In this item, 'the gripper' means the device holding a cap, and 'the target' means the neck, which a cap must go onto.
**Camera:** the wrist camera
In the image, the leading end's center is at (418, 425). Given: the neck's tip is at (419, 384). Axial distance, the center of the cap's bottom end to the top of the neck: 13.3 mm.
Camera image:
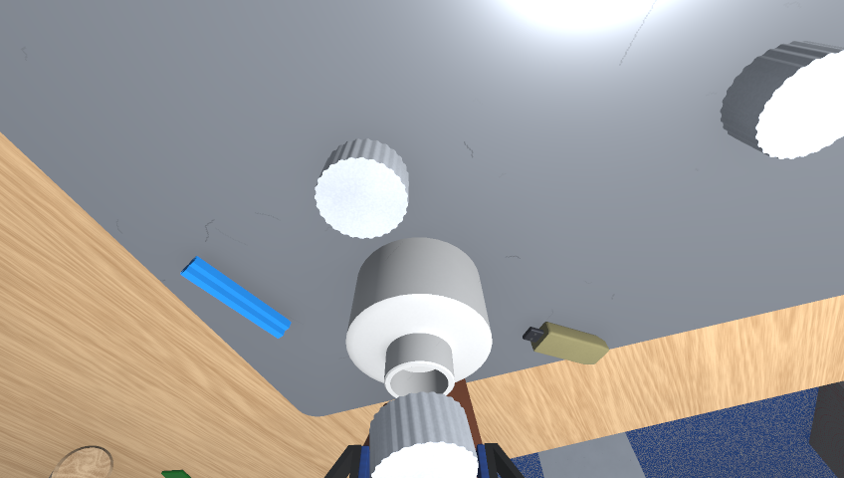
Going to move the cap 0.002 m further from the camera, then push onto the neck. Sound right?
Not yet. That move goes the wrong way. Swing the cap's tail end 7 degrees to the left and 8 degrees further from the camera, pivoting on its leading end. Shift the cap 0.002 m nearer to the camera. Then guide it straight on.
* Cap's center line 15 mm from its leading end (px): (425, 474)
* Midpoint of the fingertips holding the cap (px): (422, 451)
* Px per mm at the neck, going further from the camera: 1.7
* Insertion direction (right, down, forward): [-0.01, -0.58, 0.82]
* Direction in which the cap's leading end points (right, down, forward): [-0.12, -0.46, 0.88]
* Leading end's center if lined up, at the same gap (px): (419, 422)
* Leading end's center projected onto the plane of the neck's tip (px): (418, 387)
